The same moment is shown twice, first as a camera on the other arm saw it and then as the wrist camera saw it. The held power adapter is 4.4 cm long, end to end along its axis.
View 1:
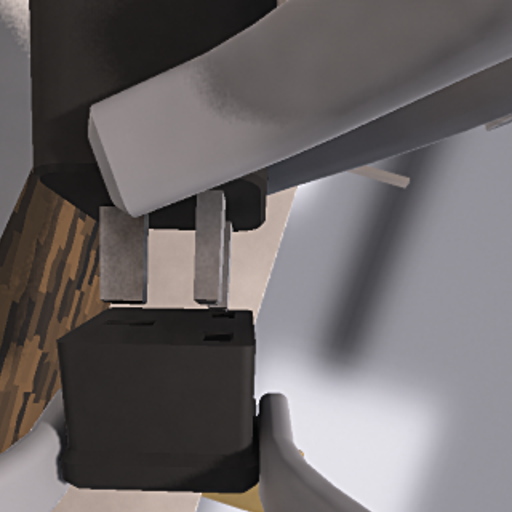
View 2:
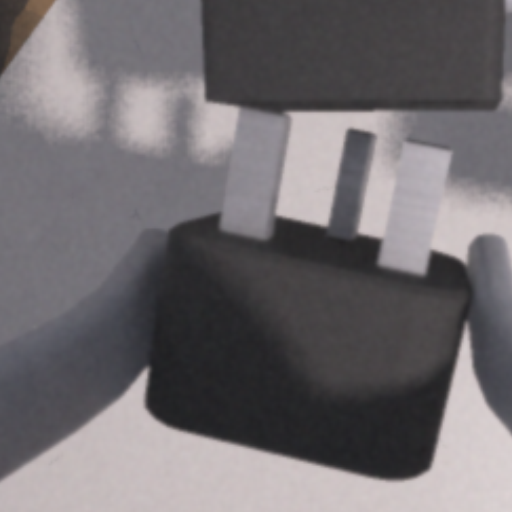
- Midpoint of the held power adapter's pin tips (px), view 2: (356, 128)
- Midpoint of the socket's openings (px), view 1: (169, 323)
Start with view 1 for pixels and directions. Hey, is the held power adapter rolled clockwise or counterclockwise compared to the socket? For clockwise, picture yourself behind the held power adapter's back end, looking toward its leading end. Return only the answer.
Clockwise
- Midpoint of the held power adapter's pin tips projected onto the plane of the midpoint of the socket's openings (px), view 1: (163, 321)
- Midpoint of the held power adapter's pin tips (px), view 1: (163, 305)
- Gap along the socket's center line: 3 mm
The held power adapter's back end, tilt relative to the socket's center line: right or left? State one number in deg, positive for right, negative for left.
3
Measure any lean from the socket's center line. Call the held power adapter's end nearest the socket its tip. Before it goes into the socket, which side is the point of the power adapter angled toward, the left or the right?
It's angled toward the left.
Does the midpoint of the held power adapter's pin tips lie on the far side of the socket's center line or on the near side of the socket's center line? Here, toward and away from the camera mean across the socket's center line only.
Far side
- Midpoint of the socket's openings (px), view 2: (366, 106)
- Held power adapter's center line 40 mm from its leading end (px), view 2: (306, 384)
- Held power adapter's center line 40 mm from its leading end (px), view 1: (168, 67)
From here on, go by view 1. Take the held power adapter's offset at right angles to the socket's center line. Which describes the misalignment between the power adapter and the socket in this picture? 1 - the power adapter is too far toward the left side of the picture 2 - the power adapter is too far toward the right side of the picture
1
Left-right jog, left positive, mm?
-1 mm
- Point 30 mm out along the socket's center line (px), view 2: (366, 311)
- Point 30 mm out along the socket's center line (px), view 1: (164, 140)
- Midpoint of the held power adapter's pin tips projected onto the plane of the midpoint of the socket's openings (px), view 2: (356, 107)
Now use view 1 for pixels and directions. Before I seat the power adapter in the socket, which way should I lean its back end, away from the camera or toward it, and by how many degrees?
Toward the camera, by 11 degrees.
